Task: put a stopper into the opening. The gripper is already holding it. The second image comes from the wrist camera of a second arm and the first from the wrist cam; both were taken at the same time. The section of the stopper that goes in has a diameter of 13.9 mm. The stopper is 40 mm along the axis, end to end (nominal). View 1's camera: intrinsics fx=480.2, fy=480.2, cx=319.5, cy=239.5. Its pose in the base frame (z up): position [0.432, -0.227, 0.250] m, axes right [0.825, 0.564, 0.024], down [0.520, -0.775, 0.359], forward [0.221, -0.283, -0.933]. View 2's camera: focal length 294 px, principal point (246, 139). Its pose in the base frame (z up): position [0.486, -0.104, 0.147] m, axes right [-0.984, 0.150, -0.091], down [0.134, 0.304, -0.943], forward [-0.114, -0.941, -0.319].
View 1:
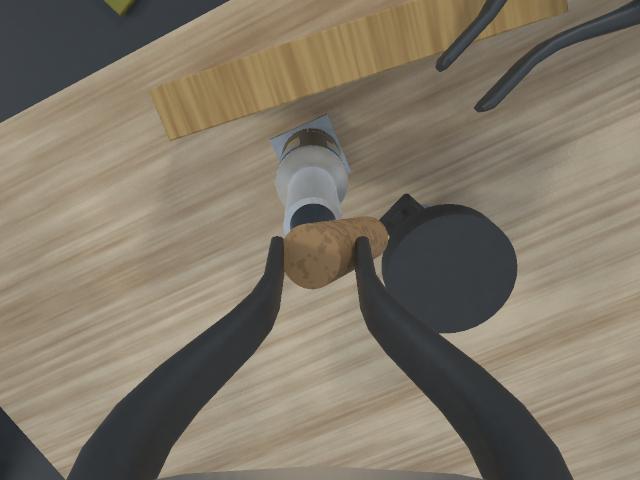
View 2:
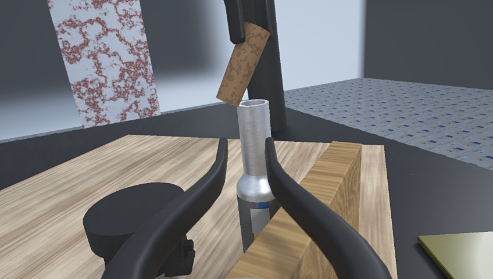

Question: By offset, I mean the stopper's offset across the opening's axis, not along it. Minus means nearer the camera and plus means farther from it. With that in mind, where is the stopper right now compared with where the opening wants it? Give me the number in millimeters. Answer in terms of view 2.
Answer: -8.4 mm
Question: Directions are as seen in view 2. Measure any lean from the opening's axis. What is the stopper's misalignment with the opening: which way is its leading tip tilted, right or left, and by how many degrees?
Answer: Left, 28 degrees
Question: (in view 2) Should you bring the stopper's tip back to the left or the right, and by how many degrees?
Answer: The right, 28°
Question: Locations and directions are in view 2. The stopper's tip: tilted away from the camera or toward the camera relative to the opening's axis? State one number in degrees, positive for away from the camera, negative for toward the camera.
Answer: -7
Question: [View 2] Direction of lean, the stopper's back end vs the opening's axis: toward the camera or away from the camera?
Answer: away
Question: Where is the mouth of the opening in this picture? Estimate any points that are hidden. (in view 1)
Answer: (313, 226)
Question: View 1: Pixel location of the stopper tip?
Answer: (366, 238)
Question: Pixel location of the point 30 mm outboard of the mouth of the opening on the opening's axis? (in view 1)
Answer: (314, 266)
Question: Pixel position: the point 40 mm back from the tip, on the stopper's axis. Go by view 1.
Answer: (310, 256)
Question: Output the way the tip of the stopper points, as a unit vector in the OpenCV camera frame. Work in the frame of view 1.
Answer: [0.40, -0.11, 0.91]
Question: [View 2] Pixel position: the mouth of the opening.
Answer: (252, 102)
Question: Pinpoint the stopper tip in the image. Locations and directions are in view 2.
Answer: (227, 101)
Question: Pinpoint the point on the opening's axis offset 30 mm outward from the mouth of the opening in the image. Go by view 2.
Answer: (247, 47)
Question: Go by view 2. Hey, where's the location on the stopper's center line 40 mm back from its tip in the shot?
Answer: (256, 29)
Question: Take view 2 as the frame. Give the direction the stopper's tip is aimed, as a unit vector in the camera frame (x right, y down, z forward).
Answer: [-0.38, 0.91, 0.18]
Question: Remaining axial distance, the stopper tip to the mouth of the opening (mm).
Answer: 3.5 mm
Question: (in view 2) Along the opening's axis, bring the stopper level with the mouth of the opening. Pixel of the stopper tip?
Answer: (228, 108)
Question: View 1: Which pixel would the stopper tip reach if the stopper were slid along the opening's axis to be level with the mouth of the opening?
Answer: (365, 233)
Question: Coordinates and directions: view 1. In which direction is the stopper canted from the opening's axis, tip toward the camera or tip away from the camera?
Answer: away
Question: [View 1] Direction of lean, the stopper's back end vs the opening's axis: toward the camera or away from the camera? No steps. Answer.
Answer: toward
